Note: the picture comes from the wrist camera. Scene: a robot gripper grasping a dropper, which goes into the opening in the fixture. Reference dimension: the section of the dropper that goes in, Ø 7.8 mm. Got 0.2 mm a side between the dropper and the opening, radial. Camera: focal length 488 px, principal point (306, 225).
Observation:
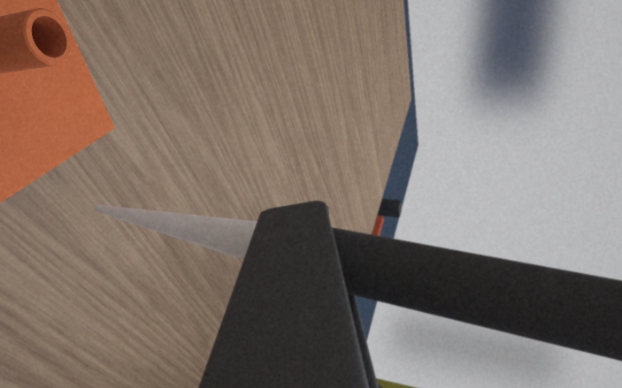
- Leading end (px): (97, 208)
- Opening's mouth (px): (49, 37)
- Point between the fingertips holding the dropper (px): (304, 231)
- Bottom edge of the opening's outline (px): (53, 57)
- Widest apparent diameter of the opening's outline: 45 px
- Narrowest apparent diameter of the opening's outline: 31 px
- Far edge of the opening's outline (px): (66, 38)
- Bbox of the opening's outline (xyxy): [31, 16, 66, 57]
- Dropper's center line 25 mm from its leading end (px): (187, 227)
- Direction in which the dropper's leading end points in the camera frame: [-0.88, -0.16, 0.44]
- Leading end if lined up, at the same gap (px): (71, 33)

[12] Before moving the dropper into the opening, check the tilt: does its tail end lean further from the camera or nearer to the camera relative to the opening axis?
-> Nearer

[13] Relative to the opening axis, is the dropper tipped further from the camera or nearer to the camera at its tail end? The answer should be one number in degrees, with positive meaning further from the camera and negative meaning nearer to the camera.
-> -3
